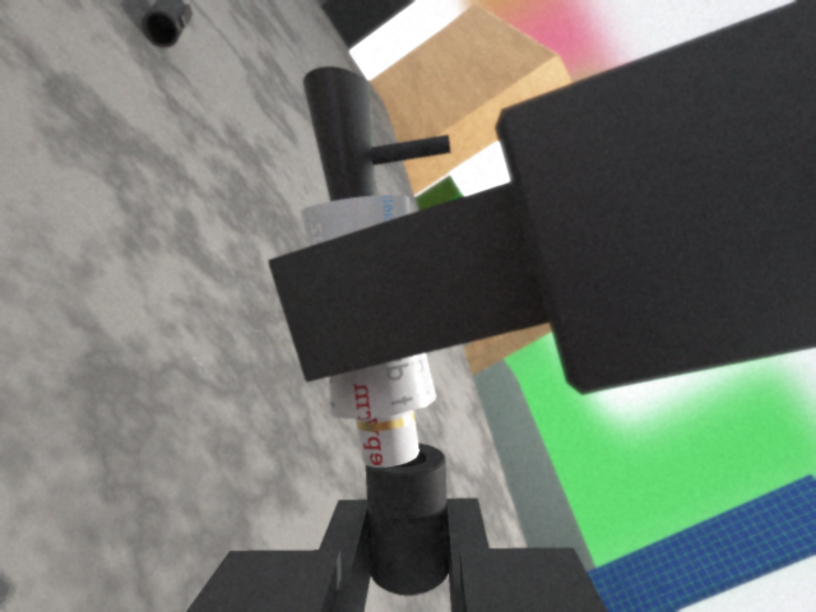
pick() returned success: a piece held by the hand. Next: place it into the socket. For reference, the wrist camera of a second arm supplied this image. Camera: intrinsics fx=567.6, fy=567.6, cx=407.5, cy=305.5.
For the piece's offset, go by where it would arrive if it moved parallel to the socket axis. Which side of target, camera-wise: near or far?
Near.

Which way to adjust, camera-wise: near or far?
Far.

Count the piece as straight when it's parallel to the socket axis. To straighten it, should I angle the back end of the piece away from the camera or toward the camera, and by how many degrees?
Toward the camera, 4 degrees

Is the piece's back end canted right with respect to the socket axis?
No

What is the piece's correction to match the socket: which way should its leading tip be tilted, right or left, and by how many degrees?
Left, 6 degrees
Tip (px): (390, 457)
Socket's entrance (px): (405, 456)
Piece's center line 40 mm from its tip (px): (348, 159)
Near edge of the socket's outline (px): (406, 465)
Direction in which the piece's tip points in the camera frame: [0.14, 0.99, 0.07]
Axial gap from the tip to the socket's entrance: 12.3 mm
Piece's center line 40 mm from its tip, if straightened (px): (378, 152)
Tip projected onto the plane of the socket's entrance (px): (394, 542)
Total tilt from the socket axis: 7 degrees
